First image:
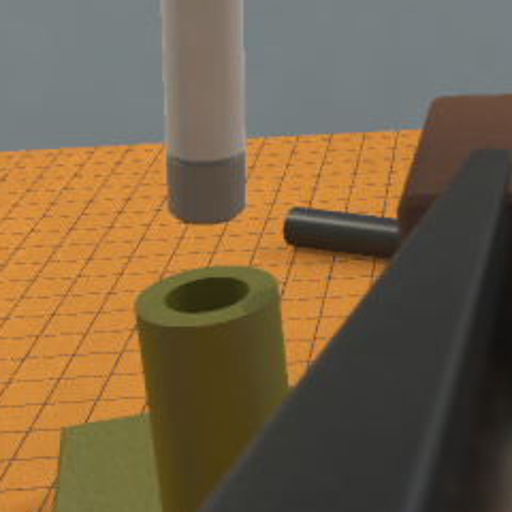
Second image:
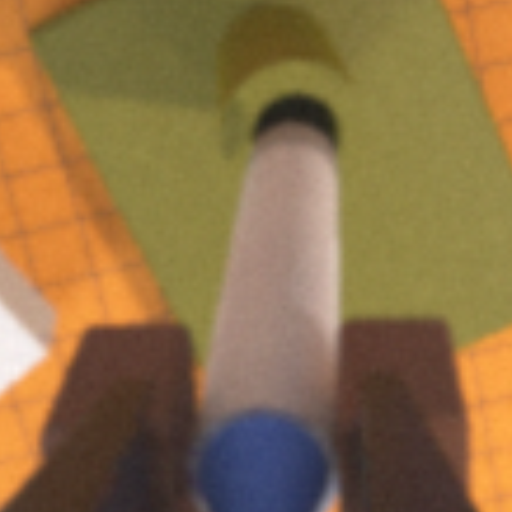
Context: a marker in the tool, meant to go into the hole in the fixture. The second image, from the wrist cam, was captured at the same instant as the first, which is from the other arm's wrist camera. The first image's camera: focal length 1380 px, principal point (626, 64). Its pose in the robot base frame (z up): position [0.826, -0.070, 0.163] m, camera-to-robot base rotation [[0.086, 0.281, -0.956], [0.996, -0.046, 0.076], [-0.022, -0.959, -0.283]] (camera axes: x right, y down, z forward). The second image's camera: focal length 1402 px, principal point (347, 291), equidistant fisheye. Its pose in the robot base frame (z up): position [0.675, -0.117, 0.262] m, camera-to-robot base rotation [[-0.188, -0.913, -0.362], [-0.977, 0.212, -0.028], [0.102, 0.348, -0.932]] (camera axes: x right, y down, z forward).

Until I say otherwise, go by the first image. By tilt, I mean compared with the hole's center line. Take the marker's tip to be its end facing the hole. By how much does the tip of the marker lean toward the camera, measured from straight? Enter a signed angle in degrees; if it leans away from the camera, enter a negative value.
-2°

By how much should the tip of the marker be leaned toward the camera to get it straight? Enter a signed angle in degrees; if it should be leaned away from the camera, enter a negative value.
2°

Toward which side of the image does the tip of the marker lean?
Left
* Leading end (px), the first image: (207, 212)
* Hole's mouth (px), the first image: (207, 294)
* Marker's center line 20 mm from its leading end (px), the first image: (204, 88)
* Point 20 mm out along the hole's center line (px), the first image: (192, 174)
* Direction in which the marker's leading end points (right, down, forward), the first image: [-0.07, 0.95, 0.29]
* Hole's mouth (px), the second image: (296, 136)
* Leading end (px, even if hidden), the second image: (292, 164)
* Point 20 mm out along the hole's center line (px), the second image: (306, 174)
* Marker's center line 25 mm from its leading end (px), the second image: (287, 221)
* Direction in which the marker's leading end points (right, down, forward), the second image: [-0.01, -0.35, 0.94]
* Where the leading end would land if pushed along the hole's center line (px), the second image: (286, 139)
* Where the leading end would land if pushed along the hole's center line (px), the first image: (216, 293)
